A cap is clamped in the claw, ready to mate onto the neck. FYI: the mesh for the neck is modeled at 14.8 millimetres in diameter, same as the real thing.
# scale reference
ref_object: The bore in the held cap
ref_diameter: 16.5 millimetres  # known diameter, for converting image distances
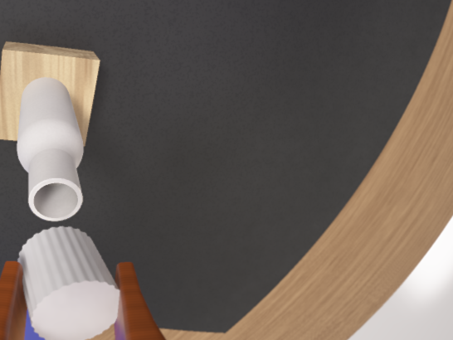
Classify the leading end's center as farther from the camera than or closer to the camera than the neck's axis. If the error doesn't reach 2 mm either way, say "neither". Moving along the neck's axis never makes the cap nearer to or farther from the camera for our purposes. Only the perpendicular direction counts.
farther
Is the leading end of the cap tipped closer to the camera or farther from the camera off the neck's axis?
farther
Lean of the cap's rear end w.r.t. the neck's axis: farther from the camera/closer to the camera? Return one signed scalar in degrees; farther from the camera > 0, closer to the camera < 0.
-6
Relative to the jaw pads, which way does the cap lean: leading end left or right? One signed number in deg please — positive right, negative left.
-16
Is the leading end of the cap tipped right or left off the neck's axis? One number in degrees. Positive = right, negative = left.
-9
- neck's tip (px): (55, 201)
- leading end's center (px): (57, 258)
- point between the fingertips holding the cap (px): (69, 282)
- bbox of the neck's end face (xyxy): [28, 178, 82, 221]
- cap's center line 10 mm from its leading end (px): (66, 284)
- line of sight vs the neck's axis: 37 degrees
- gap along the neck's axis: 14 mm
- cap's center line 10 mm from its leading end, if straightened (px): (60, 288)
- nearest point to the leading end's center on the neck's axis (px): (59, 236)
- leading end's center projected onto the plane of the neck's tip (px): (53, 222)
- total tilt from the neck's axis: 11 degrees
